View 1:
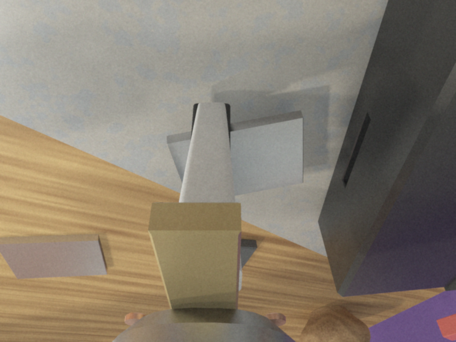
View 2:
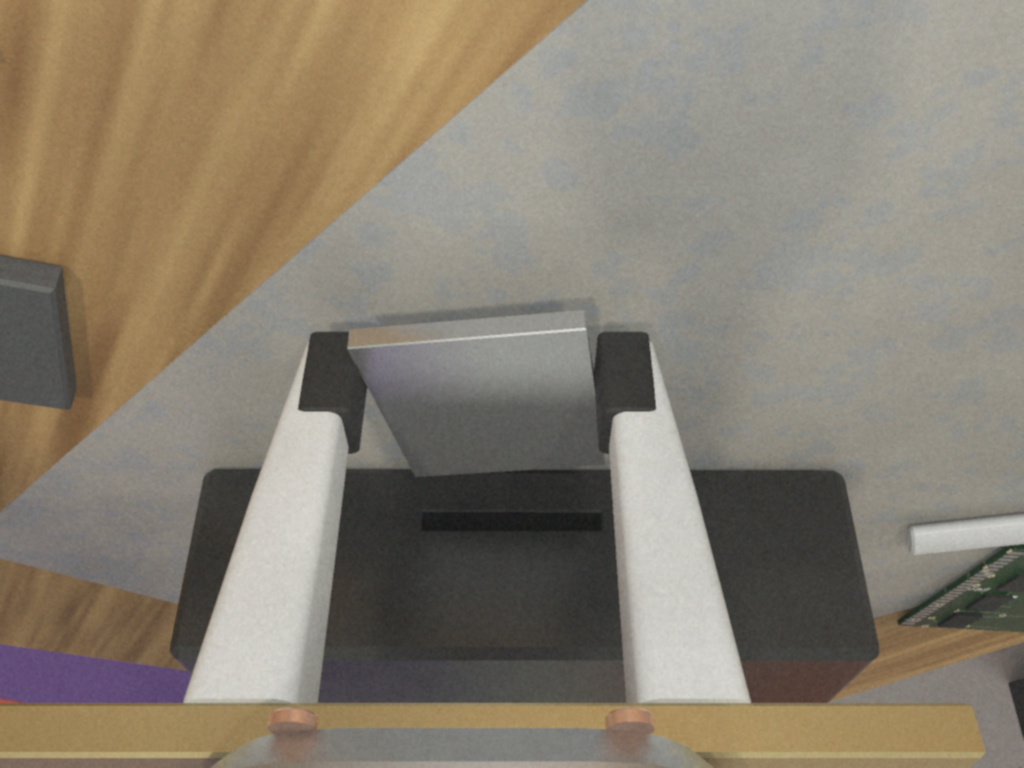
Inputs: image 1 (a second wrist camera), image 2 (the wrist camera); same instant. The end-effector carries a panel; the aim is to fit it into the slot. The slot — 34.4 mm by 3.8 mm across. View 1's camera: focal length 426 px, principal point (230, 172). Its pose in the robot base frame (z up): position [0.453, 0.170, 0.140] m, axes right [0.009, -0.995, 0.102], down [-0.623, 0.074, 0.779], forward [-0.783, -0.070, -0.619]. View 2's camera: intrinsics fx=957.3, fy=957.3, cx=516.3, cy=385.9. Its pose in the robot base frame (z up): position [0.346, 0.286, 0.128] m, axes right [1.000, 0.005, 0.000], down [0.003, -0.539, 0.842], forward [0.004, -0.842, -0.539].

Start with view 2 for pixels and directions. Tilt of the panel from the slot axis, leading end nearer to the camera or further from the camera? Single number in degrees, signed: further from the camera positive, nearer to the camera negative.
2
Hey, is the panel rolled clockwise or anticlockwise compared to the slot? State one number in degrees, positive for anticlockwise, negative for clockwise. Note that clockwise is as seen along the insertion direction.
0
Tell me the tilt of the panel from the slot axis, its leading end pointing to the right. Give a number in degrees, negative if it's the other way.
8
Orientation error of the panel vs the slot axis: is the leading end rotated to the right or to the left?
right
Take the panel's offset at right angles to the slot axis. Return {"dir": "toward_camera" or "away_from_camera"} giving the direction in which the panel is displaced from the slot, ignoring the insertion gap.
{"dir": "away_from_camera"}
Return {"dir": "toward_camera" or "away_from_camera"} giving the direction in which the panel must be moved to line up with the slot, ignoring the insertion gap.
{"dir": "toward_camera"}
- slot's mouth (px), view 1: (354, 152)
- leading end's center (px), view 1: (302, 149)
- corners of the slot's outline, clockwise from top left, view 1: (366, 110), (370, 119), (345, 187), (342, 179)
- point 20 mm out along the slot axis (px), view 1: (296, 156)
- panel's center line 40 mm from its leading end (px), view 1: (186, 171)
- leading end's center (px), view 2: (509, 462)
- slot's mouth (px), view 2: (511, 520)
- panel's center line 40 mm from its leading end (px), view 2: (468, 339)
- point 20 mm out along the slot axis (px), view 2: (511, 472)
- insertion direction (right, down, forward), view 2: [0.00, 0.54, 0.84]
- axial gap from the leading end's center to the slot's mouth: 17.2 mm
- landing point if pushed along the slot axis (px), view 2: (509, 504)
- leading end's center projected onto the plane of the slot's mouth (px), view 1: (351, 146)
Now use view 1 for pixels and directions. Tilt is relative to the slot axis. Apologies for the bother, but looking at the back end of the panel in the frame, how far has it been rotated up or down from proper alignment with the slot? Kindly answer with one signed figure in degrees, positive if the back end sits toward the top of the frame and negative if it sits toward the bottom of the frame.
-7°
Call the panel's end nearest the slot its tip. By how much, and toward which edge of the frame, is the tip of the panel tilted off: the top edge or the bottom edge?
7° toward the top edge
